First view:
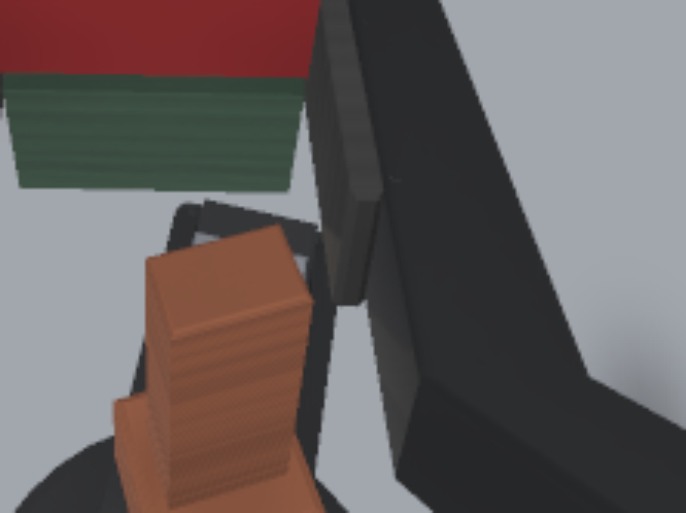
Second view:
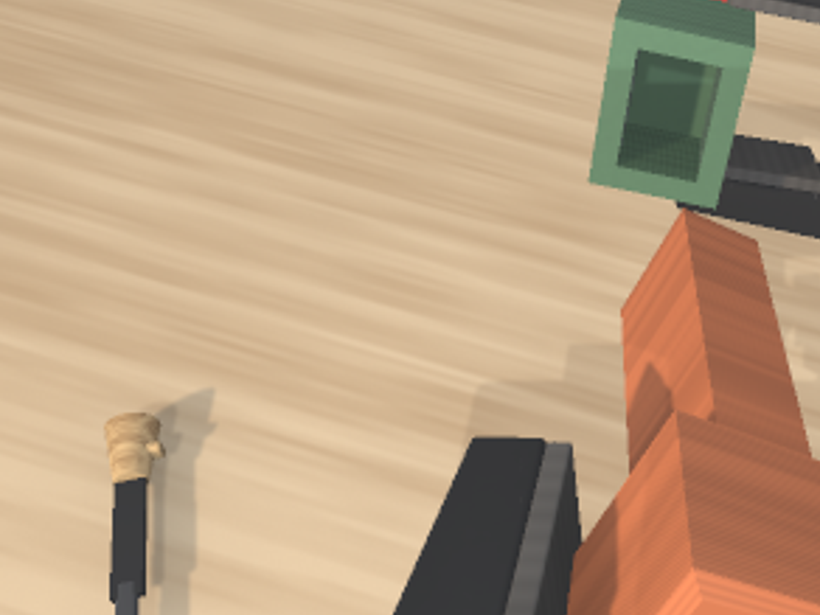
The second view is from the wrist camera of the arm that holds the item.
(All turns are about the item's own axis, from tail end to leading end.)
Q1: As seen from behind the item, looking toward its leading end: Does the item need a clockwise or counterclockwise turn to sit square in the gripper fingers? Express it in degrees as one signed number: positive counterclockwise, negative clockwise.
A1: 30
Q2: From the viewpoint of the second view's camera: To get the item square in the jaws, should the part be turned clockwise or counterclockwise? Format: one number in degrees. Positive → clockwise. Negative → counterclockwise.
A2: -30
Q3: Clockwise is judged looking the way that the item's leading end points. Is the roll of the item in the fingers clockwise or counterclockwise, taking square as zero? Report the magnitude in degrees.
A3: clockwise, 30 degrees
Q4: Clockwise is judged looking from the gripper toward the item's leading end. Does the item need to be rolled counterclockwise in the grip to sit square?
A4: yes
